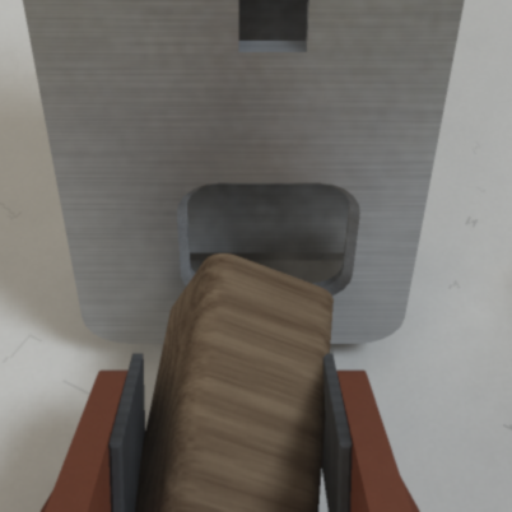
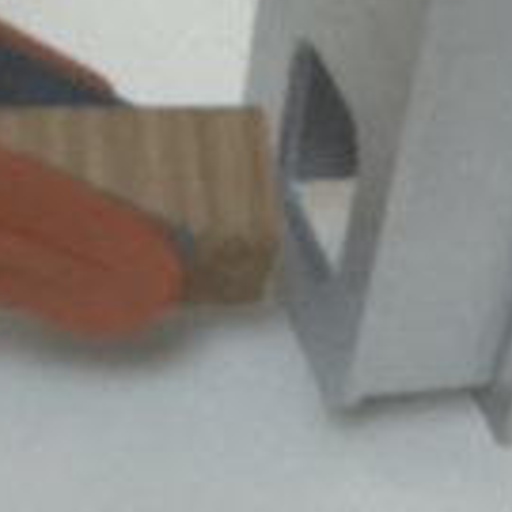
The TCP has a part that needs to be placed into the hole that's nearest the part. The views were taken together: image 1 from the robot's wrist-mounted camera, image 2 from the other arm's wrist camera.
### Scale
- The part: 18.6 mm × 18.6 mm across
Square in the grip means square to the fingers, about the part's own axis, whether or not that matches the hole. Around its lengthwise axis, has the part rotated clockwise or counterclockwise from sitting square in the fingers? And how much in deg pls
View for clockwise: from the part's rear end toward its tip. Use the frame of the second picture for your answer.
24° clockwise

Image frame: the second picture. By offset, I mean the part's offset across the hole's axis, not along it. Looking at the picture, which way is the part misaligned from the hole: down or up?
Down

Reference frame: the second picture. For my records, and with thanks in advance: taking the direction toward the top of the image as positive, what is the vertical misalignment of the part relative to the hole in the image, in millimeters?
-4.5 mm

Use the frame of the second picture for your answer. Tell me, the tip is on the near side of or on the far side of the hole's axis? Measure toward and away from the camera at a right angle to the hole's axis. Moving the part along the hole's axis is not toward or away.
far side

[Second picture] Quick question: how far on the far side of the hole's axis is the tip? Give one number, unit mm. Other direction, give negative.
+6.3

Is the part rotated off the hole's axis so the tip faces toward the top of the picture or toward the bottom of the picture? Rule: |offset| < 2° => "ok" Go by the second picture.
down

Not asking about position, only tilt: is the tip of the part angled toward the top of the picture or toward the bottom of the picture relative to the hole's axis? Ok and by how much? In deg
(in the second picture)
3° down

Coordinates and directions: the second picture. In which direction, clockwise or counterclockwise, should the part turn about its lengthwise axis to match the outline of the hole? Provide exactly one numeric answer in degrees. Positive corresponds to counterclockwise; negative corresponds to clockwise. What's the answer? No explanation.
+24

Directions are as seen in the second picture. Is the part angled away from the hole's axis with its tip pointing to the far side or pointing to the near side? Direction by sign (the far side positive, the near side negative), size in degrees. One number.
-7

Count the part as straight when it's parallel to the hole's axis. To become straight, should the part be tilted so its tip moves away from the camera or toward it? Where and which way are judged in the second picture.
It should be tilted so its tip moves away from the camera.
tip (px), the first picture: [250, 306]
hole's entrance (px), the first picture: [267, 245]
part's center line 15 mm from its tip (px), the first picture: [236, 402]
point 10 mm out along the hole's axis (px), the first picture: [268, 304]
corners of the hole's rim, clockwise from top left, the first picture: [184, 189], [353, 189], [341, 295], [190, 295]
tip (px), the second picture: [260, 205]
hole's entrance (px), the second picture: [313, 163]
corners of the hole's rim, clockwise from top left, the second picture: [299, 32], [359, 137], [327, 297], [274, 184]
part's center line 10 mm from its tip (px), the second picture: [174, 207]
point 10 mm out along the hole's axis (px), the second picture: [227, 167]
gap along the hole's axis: 4.5 mm
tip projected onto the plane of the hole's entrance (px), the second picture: [298, 203]
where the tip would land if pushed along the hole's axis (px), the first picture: [250, 280]

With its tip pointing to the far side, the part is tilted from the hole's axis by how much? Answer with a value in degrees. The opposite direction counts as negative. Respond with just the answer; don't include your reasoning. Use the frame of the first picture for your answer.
-2
